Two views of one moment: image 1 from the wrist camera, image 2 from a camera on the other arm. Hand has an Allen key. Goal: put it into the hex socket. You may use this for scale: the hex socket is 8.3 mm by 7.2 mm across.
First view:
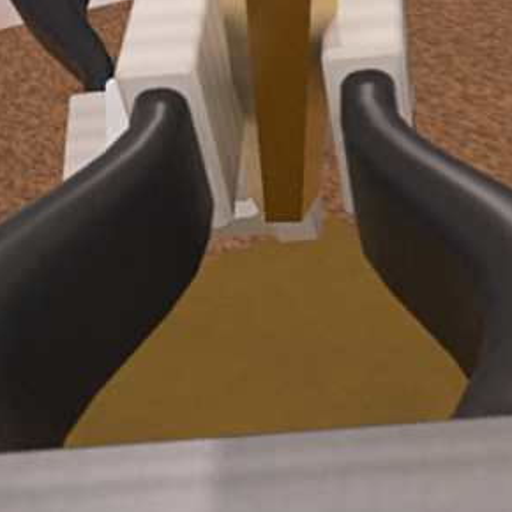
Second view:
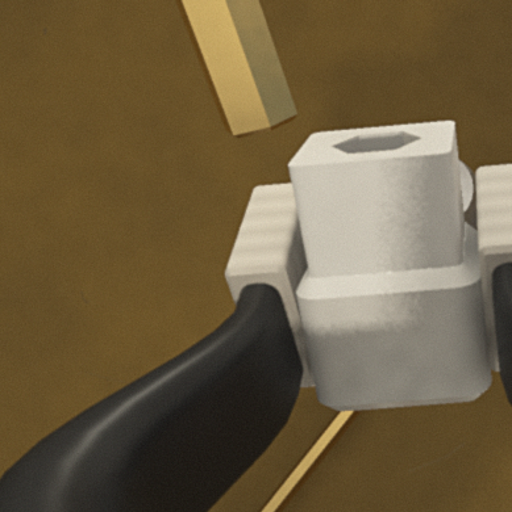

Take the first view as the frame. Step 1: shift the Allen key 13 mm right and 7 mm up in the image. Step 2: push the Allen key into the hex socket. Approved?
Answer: No. That move goes the wrong way. Swing the Allen key's tail end 8 degrees left and 2 degrees down in the image, pivoting on its leading end. Twist it 3 degrees counterclockwise, as seen from its tail end. Shift the Allen key 13 mm left and 7 mm up in the image. Then push it straight in.
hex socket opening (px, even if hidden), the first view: (169, 129)
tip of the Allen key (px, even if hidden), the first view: (283, 193)
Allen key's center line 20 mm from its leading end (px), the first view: (282, 135)
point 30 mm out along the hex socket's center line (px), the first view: (79, 29)
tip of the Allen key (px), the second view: (262, 126)
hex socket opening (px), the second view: (376, 142)
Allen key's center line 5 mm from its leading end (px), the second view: (244, 76)
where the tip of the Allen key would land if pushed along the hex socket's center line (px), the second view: (264, 133)
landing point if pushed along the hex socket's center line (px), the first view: (284, 194)
